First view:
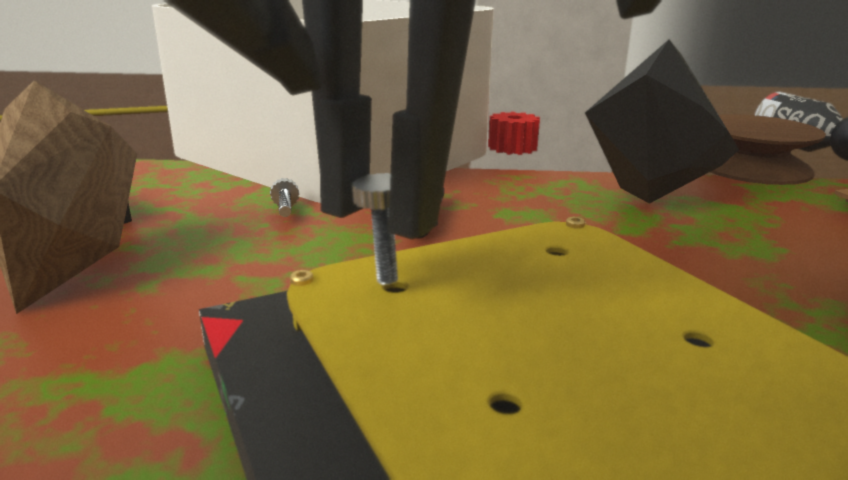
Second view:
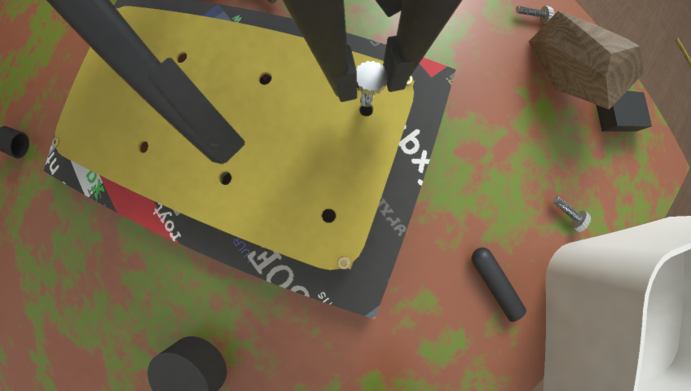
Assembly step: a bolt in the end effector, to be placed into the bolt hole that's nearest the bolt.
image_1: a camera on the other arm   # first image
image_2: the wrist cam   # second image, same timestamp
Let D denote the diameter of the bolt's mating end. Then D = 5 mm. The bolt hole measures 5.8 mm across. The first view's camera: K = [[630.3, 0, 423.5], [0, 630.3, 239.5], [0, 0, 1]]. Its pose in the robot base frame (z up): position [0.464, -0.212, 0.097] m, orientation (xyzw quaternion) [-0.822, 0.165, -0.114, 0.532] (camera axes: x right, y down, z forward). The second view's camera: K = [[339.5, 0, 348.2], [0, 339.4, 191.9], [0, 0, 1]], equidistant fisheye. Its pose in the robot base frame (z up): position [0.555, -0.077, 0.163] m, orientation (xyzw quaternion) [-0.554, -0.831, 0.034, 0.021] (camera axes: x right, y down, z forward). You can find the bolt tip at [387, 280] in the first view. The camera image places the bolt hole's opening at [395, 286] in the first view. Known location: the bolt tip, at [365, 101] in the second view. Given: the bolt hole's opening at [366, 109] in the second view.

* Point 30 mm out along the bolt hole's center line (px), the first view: [394, 164]
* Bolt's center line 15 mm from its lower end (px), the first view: [382, 220]
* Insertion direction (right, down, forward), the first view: [-0.01, 0.91, 0.41]
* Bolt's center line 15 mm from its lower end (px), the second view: [369, 86]
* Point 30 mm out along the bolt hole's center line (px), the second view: [370, 81]
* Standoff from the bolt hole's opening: 2.7 mm
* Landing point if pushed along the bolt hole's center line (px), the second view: [365, 103]
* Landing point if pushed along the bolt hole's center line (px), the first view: [387, 290]

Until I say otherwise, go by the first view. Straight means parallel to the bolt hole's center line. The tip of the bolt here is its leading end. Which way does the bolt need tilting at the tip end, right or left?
Left

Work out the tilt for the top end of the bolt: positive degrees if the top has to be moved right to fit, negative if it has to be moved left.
+3°

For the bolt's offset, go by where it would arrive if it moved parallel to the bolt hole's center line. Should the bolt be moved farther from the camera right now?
Yes
